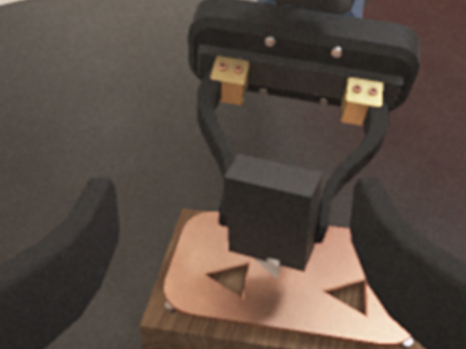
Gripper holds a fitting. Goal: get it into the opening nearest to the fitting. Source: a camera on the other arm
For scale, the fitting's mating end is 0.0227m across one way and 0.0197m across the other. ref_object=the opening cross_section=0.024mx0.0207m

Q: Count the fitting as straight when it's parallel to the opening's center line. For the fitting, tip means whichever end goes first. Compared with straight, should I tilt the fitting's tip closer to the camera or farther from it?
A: Closer to the camera.

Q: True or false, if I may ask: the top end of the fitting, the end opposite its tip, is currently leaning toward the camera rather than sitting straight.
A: True

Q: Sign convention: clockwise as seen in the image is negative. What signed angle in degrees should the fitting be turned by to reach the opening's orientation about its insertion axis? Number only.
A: 13

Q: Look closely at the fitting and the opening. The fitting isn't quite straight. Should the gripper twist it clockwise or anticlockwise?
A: anticlockwise

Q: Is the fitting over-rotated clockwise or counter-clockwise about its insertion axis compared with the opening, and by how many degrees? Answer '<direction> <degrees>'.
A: clockwise 13

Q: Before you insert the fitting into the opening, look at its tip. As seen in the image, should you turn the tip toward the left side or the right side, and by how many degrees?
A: The left side, 4 degrees

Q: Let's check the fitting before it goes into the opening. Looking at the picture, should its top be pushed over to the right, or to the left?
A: Right

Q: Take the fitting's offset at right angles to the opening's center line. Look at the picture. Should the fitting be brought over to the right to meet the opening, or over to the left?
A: left

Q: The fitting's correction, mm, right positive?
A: -18.1 mm

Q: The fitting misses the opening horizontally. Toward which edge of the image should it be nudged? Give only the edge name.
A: left
